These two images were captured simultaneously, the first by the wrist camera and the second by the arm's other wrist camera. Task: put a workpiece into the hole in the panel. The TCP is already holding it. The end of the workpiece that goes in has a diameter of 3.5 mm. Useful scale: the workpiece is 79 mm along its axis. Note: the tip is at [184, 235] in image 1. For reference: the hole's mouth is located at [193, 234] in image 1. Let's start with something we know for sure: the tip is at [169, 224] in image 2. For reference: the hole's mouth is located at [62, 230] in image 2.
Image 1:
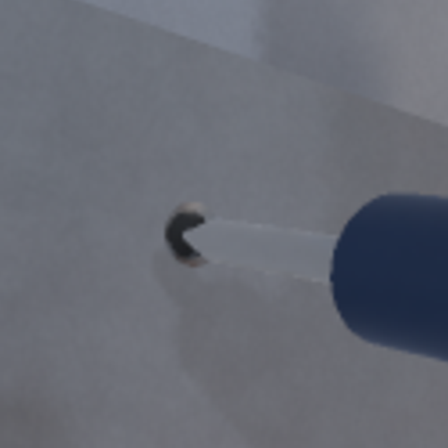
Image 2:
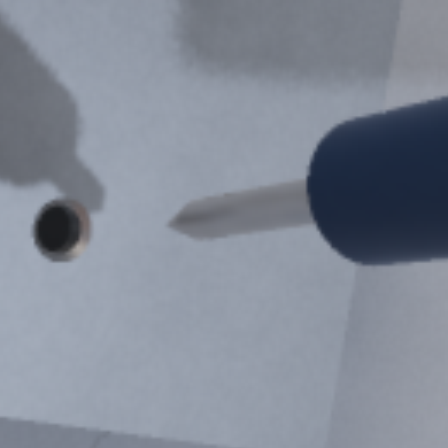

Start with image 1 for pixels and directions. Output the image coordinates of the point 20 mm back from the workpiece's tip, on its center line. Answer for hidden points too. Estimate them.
[320, 257]
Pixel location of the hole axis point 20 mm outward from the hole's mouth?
[321, 215]
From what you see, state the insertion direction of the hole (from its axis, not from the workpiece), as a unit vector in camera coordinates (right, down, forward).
[-0.42, 0.00, 0.91]
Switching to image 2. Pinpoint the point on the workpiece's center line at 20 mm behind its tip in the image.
[298, 203]
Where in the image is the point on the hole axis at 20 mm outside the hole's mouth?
[169, 249]
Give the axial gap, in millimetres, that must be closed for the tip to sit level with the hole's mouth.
9.0 mm
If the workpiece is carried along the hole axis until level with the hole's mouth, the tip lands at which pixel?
[122, 217]
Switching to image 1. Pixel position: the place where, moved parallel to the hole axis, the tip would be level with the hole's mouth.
[134, 242]
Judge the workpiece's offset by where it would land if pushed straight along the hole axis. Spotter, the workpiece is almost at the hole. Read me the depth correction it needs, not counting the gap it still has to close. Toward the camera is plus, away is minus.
-6.1 mm
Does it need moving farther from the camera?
Yes.
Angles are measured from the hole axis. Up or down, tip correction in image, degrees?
Down 8.5°
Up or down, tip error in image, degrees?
Up 8.5°
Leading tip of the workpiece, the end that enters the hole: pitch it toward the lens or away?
Toward the lens
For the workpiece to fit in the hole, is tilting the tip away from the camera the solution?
No
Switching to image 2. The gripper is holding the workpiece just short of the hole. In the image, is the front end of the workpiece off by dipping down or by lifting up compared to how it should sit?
down
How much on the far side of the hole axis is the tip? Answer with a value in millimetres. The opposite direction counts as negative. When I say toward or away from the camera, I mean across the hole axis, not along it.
5.7
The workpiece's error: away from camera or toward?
Away from the camera.
